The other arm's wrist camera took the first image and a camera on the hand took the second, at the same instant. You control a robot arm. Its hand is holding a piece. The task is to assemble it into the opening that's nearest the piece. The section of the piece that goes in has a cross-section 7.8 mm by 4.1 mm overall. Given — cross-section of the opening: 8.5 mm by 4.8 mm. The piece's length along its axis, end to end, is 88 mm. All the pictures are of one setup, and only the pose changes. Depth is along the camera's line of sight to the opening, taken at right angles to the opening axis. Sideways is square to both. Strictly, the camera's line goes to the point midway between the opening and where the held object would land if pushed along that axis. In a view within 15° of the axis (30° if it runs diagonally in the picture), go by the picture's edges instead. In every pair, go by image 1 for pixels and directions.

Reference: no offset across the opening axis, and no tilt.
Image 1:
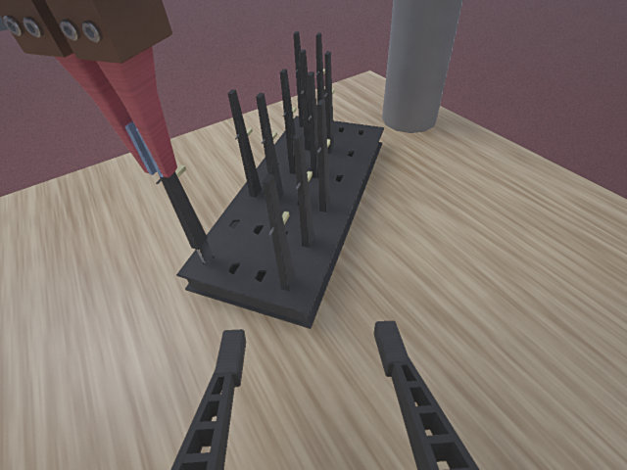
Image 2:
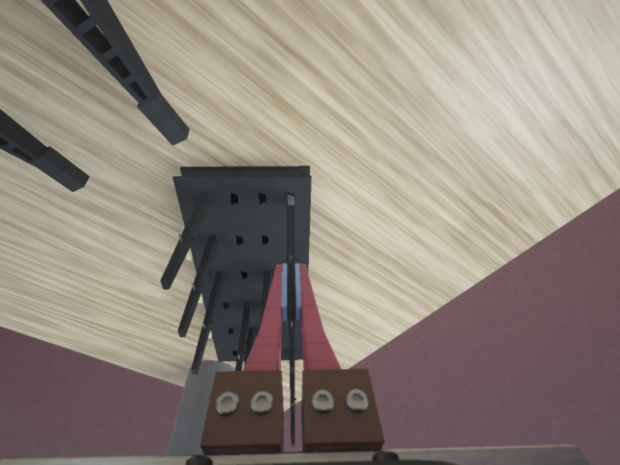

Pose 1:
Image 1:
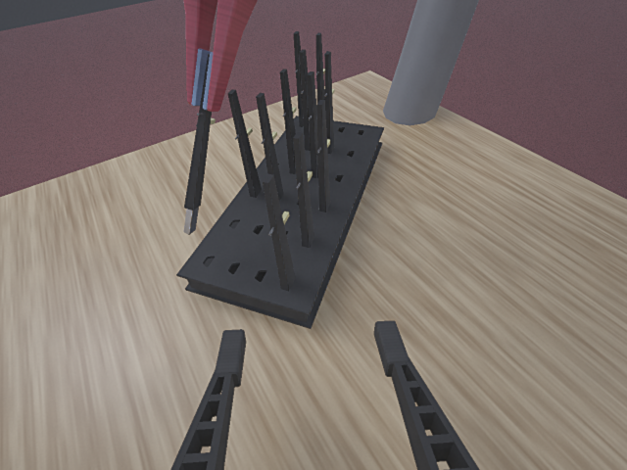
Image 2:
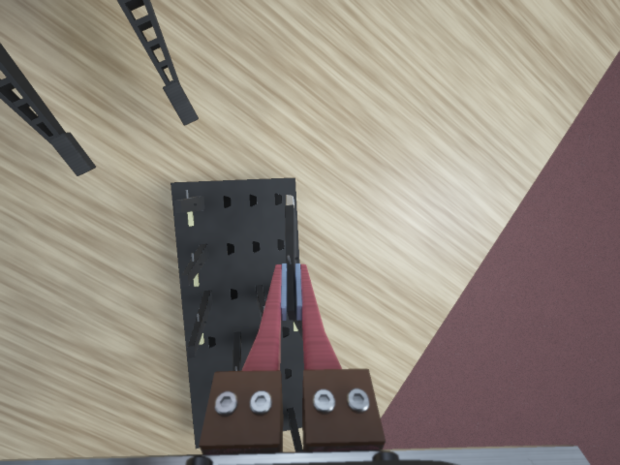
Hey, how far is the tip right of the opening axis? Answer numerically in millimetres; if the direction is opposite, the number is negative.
-2.4
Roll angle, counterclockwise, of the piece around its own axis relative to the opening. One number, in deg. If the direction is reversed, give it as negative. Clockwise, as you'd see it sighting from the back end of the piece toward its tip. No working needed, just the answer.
9
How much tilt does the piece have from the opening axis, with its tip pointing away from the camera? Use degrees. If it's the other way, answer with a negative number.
-11
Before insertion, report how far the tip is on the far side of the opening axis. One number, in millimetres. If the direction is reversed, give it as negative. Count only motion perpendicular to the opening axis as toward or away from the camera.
3.5
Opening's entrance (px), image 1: [208, 260]
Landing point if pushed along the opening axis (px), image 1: [202, 258]

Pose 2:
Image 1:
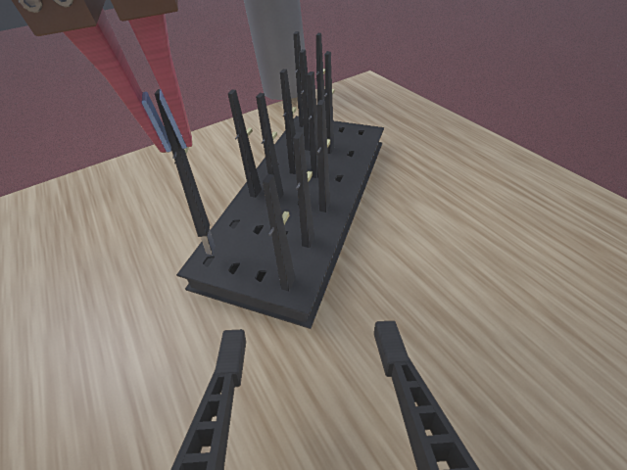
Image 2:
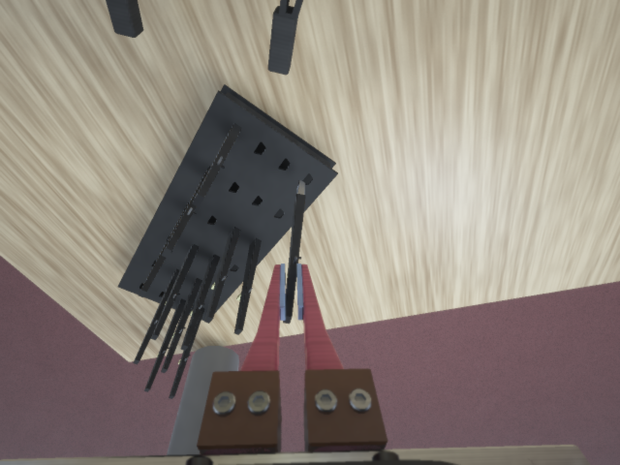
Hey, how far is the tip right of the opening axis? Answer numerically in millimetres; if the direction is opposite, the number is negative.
3.5
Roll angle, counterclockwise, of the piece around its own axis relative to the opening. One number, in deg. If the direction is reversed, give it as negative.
24
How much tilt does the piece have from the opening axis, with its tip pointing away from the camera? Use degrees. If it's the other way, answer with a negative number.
-5
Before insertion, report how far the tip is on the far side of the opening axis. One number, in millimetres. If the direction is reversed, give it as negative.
-2.7
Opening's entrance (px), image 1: [208, 260]
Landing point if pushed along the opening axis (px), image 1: [215, 261]

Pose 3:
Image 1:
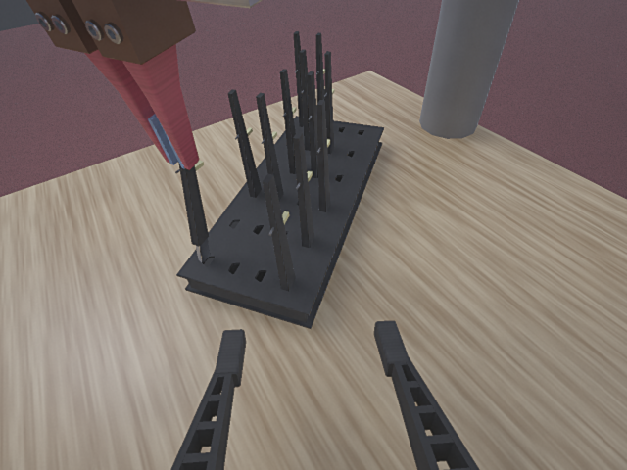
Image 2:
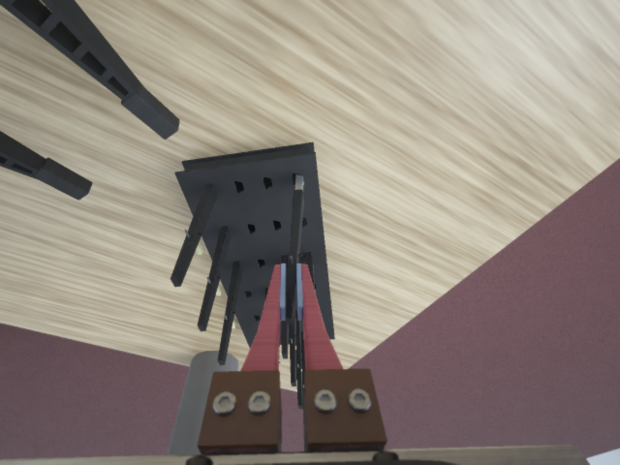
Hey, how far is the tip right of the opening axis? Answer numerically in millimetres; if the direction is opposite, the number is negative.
-1.6
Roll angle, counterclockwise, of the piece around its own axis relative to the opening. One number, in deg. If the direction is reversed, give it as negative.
-2
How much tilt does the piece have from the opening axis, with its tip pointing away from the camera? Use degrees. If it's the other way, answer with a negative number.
0
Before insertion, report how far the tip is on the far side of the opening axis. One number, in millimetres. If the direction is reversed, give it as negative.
1.4
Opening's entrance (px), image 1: [208, 260]
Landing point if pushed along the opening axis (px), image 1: [204, 260]
